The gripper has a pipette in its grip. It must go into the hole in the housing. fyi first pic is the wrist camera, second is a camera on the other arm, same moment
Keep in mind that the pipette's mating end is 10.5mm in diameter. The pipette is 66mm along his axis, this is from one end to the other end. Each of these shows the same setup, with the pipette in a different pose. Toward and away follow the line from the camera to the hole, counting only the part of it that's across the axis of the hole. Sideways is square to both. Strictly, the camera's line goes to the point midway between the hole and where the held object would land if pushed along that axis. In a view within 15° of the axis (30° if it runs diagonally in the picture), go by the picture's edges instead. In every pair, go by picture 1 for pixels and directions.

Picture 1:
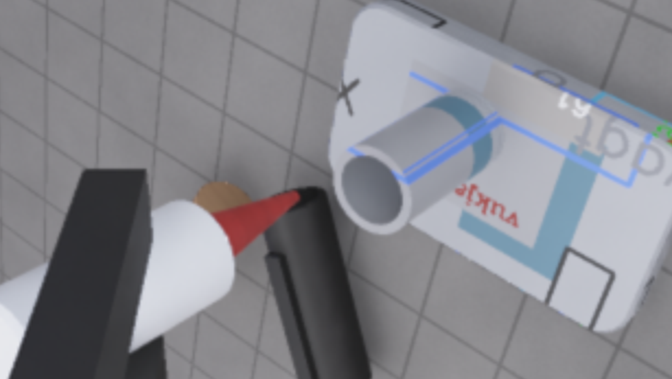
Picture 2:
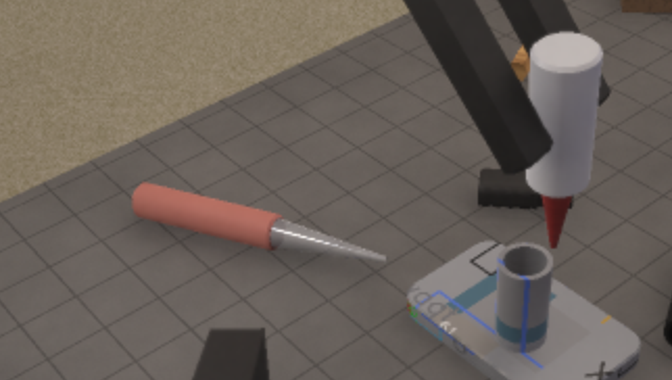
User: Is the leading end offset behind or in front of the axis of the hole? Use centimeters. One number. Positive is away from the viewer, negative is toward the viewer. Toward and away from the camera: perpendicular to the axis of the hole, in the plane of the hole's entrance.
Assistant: 0.71
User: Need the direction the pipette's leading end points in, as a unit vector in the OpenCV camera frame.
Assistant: [0.61, -0.36, 0.70]

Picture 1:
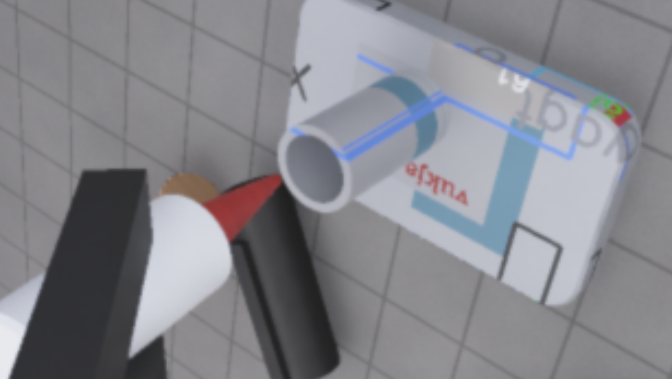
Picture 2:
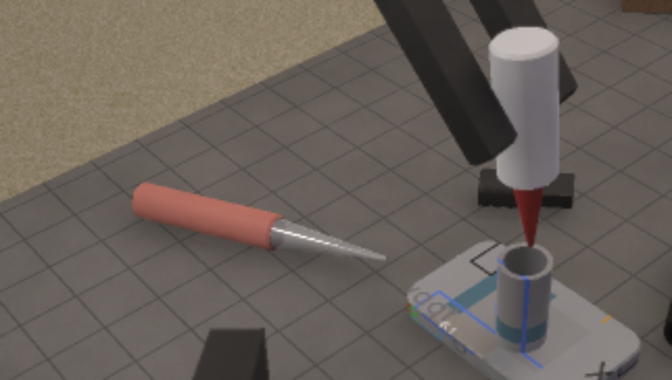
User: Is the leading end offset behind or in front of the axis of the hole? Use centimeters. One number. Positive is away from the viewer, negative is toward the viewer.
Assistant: 0.11
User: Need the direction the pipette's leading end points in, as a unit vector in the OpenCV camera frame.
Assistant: [0.53, -0.44, 0.72]

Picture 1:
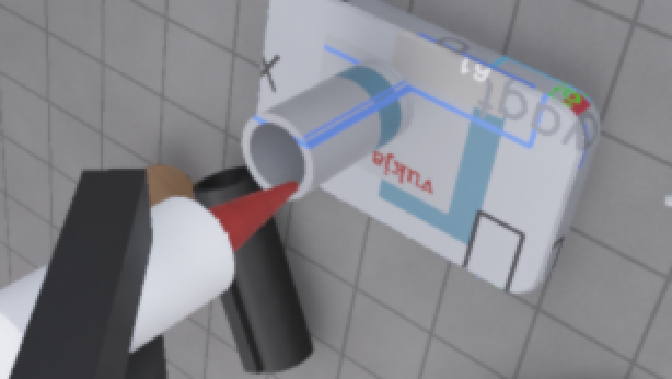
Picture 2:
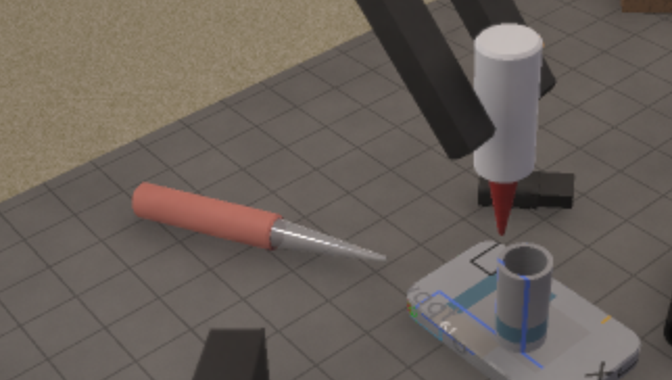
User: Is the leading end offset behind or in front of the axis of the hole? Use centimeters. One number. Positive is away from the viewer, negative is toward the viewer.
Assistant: -0.74
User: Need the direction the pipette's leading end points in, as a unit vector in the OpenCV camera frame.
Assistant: [0.61, -0.41, 0.68]

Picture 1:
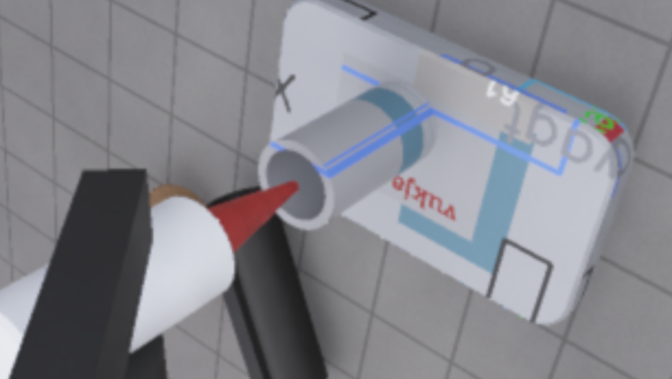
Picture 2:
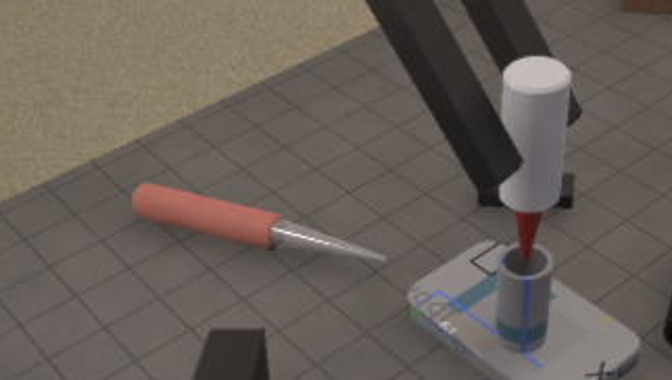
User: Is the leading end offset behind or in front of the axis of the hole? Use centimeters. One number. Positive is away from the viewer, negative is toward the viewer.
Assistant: 0.00
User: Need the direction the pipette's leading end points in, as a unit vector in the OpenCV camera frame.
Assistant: [0.61, -0.41, 0.68]

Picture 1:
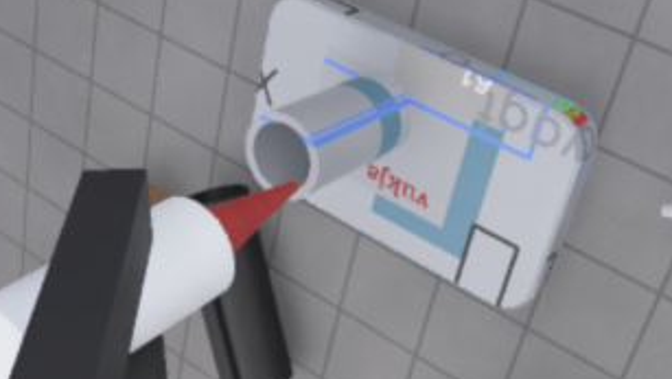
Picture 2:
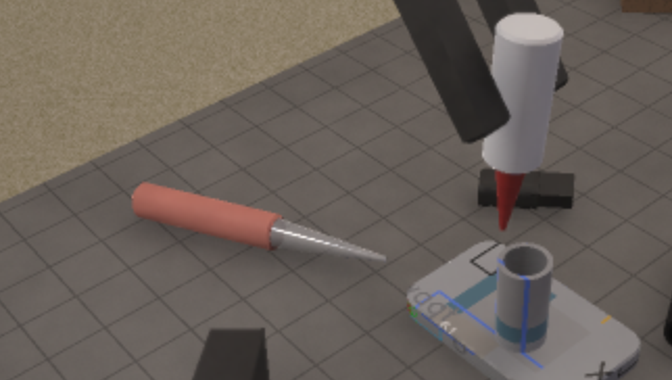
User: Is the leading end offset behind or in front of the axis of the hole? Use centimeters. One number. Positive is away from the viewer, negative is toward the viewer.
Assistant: -0.74
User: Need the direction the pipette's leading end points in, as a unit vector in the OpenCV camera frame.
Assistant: [0.61, -0.41, 0.68]
